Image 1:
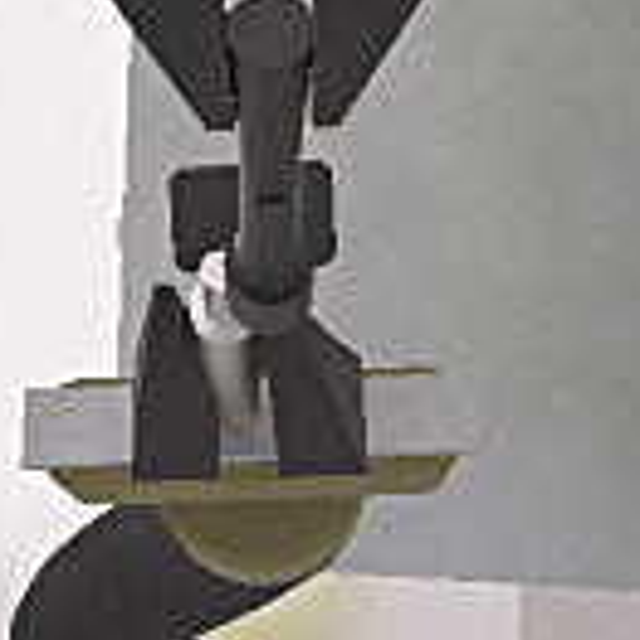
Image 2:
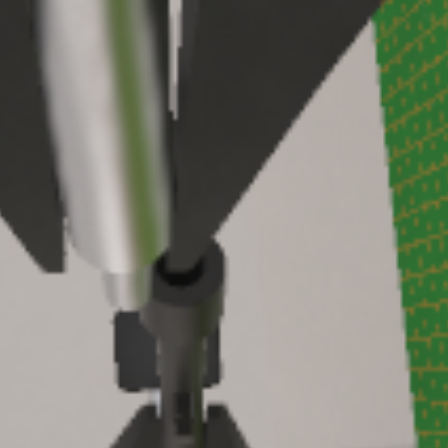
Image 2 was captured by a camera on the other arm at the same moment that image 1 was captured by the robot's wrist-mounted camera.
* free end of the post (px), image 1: [221, 270]
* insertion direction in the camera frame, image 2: [-0.05, -0.41, -0.91]
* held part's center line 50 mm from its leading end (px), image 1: [269, 162]
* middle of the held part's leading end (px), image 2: [180, 265]

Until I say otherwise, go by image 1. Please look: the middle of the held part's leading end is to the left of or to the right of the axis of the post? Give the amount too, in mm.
right, 8.4 mm

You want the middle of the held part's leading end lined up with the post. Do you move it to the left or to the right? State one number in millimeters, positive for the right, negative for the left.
-8.4
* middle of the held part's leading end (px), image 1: [269, 294]
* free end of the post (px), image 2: [128, 288]

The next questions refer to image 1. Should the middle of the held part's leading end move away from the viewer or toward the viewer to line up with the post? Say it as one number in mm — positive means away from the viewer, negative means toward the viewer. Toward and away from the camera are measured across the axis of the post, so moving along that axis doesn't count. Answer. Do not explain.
7.3
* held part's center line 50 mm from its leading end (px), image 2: [181, 386]

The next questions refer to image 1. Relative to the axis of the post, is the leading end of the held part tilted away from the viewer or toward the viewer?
toward
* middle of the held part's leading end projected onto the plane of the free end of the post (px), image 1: [268, 307]
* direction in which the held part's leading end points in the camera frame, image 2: [-0.05, -0.48, -0.88]
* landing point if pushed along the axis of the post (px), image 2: [180, 245]
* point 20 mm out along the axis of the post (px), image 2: [133, 335]

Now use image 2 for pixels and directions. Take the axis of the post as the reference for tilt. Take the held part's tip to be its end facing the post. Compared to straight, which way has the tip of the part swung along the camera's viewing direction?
Away from the camera

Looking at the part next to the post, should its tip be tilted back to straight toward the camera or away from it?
Its tip should be tilted back toward the camera.
